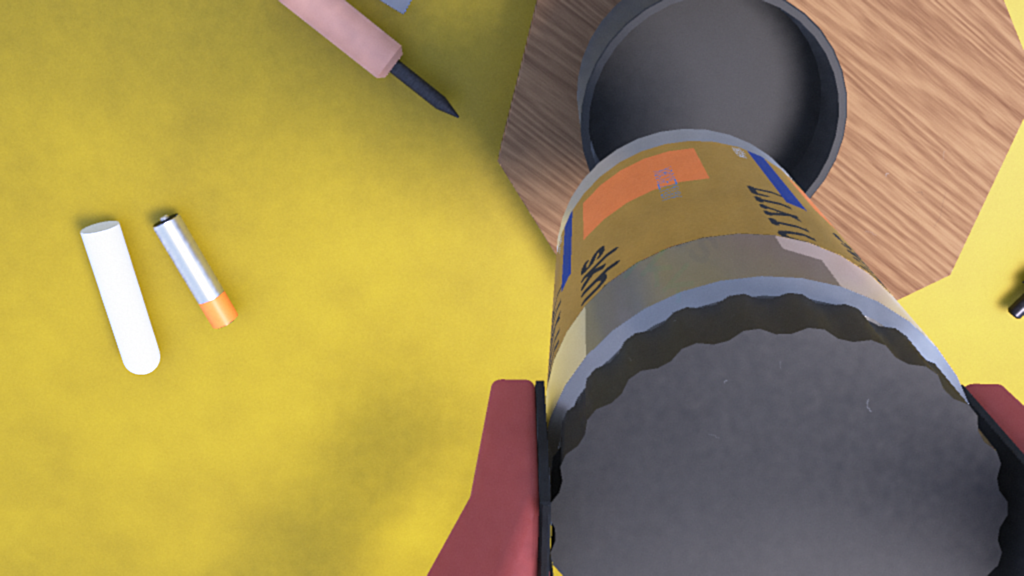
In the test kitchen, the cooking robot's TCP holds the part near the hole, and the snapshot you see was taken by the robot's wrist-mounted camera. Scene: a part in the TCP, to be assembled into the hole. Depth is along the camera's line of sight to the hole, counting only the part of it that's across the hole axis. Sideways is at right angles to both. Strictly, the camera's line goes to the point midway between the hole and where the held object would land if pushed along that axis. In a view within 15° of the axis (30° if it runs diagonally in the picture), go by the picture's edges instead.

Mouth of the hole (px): (712, 122)
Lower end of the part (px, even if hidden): (682, 251)
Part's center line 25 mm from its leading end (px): (693, 286)
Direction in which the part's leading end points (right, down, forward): [0.07, -0.35, 0.94]
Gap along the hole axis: 40.2 mm
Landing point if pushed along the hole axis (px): (664, 201)

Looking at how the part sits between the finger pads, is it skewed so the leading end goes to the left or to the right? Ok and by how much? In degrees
Right, 4 deg

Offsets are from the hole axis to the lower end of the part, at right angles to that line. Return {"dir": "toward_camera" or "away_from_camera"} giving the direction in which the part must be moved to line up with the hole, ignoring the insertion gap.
{"dir": "toward_camera"}

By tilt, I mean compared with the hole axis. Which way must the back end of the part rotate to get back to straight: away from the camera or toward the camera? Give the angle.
Away from the camera, 3°

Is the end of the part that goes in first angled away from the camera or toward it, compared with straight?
away
